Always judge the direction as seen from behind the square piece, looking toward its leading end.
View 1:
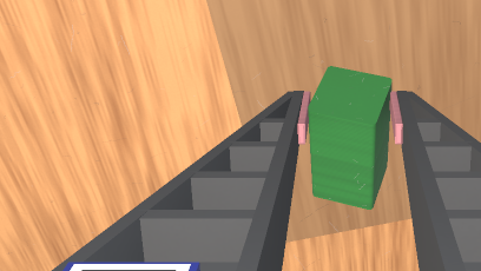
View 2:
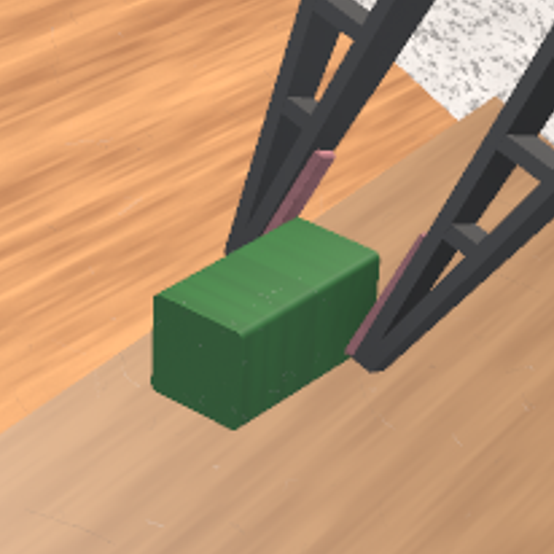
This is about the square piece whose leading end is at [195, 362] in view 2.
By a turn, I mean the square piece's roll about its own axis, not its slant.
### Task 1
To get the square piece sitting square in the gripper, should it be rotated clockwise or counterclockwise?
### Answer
counterclockwise
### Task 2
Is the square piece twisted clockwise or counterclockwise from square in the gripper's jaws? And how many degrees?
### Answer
17 deg clockwise
